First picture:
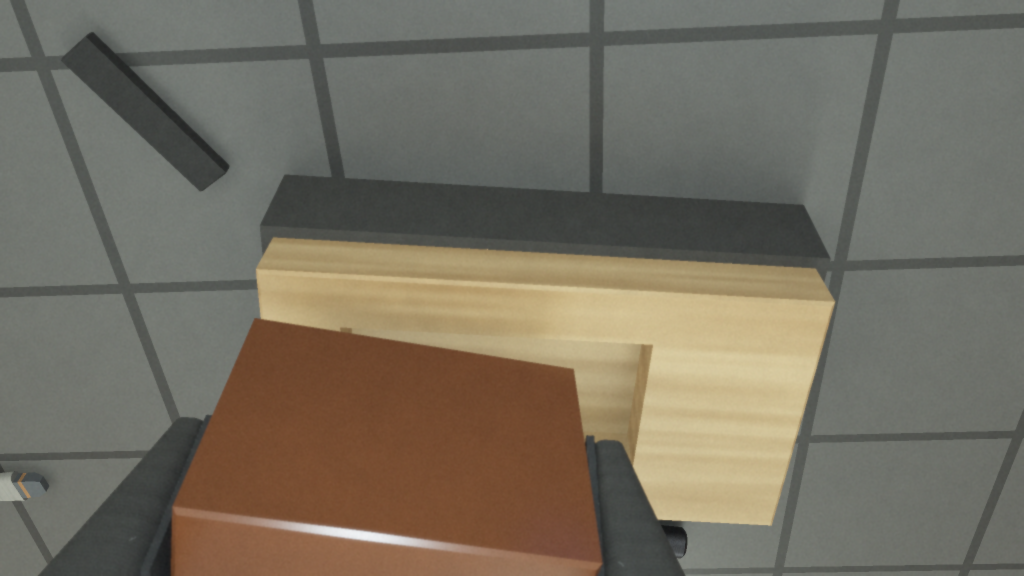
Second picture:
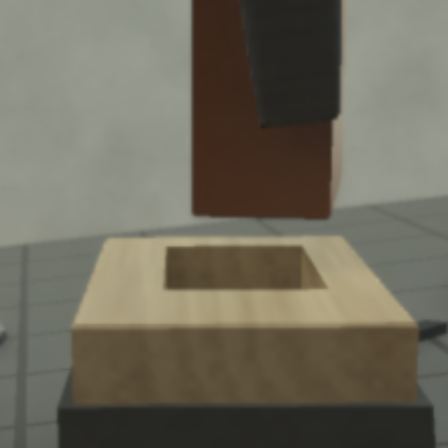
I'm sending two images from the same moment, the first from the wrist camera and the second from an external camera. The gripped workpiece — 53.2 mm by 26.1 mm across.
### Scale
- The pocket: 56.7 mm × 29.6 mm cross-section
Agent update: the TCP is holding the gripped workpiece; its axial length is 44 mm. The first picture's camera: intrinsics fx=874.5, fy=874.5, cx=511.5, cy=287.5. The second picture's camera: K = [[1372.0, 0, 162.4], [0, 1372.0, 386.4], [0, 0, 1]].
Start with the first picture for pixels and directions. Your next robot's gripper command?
Swing the gripped workpiece's tail end 2.1° to the left, pivoting on its leading end. Roll it 8.6° anticlockwise, as seen from its tail end. Shift the gripped workpiece 15.5 mm to the right and 6.3 mm further from the camera. Then slide it straight in.
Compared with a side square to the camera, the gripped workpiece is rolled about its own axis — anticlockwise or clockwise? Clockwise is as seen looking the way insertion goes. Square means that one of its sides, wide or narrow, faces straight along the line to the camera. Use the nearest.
Clockwise
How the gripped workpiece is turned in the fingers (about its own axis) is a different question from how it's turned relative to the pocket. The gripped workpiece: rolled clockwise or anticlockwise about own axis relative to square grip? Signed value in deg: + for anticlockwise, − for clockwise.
-8.6
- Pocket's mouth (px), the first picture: (493, 401)
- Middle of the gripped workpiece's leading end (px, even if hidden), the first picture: (406, 403)
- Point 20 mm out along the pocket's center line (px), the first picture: (489, 473)
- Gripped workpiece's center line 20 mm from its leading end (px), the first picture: (396, 483)
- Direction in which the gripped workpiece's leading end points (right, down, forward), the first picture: [-0.02, -0.50, 0.87]
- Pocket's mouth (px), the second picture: (239, 265)
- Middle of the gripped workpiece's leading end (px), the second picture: (272, 198)
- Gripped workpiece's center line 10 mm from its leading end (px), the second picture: (273, 149)
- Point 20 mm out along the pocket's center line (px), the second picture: (239, 163)
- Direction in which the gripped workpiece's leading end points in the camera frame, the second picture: [0.00, 0.96, 0.28]
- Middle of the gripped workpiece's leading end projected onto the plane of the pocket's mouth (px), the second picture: (271, 254)
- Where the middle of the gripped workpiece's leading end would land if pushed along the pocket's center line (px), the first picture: (413, 365)
